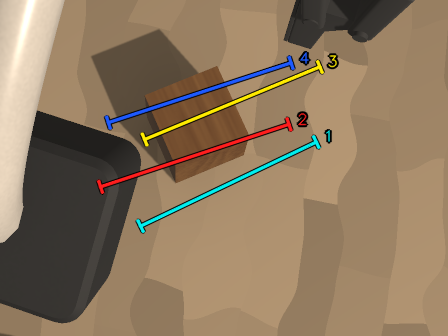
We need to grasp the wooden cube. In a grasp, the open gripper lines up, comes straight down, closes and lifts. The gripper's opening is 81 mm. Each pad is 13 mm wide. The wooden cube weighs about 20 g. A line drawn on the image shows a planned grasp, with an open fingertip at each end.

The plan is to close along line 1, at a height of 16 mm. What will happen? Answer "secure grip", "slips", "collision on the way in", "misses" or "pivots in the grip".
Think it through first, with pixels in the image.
Open fingertips: [140, 226] and [316, 142]
Way in: clear.
Between the pads: nothing. They close 5 mm to the side of it.
Answer: misses
